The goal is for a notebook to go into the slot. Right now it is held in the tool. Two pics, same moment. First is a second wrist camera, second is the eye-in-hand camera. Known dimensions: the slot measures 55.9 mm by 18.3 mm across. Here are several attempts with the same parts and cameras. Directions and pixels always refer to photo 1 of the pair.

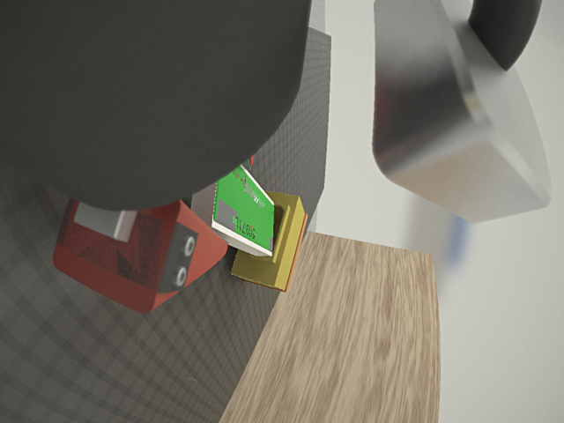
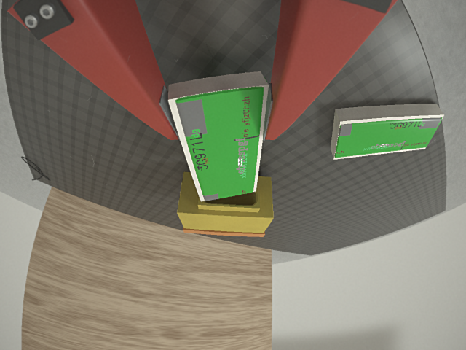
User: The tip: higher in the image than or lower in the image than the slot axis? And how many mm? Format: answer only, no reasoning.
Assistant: lower, 2.0 mm
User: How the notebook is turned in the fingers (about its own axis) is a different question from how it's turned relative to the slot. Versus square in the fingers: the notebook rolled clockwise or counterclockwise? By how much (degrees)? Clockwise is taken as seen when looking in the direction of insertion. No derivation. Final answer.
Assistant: counterclockwise, 13°
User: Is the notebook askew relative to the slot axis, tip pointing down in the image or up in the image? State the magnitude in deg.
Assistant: up, 5°
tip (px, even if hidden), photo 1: (265, 228)

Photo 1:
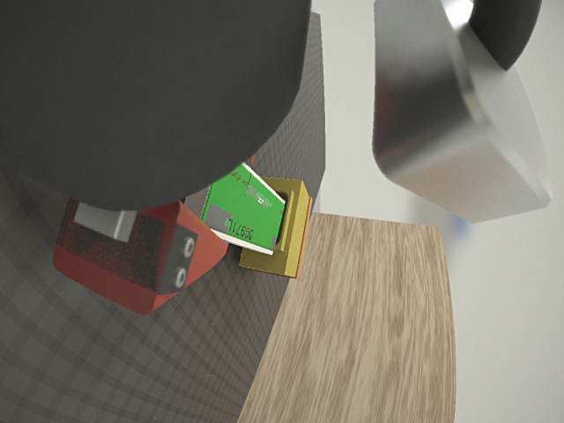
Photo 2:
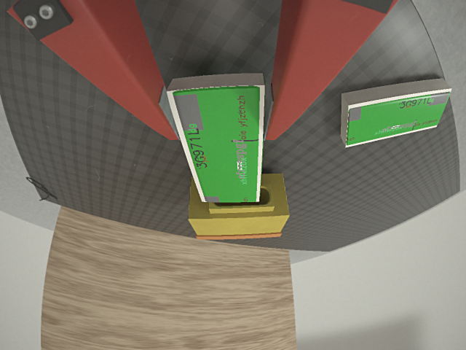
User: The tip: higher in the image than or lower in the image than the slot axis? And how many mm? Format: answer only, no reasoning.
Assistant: lower, 9.6 mm
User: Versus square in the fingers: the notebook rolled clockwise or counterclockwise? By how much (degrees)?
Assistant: 0°
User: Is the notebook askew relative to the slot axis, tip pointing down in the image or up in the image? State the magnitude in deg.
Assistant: up, 1°
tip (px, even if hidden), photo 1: (271, 226)

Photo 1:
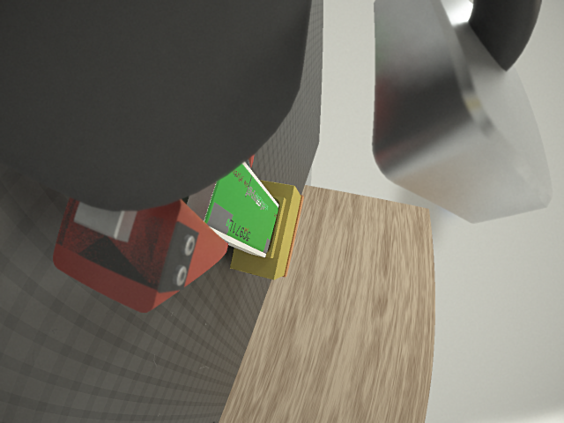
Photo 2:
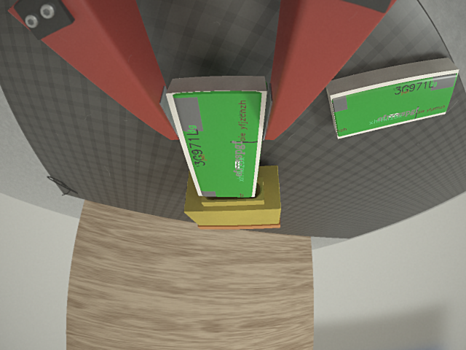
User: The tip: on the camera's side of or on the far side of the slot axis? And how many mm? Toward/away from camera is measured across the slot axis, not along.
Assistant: camera's side, 2.1 mm
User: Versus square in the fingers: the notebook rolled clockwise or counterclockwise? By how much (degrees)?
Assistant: 0°
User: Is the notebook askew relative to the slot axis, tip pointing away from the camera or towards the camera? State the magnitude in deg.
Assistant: towards, 5°
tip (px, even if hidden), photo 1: (264, 228)

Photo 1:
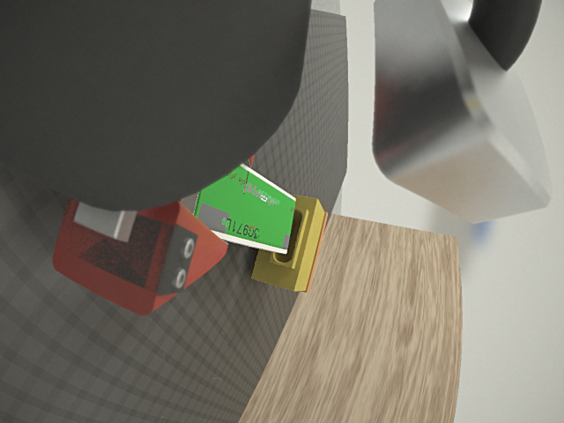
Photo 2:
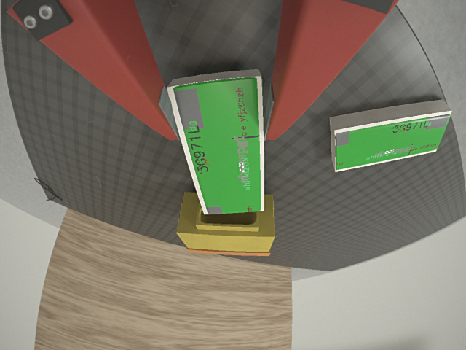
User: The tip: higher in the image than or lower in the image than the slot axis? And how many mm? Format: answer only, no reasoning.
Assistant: higher, 7.0 mm
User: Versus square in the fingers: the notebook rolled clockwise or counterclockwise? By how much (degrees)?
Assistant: counterclockwise, 2°
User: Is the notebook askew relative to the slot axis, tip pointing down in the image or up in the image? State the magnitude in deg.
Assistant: up, 1°
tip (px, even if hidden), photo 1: (284, 224)
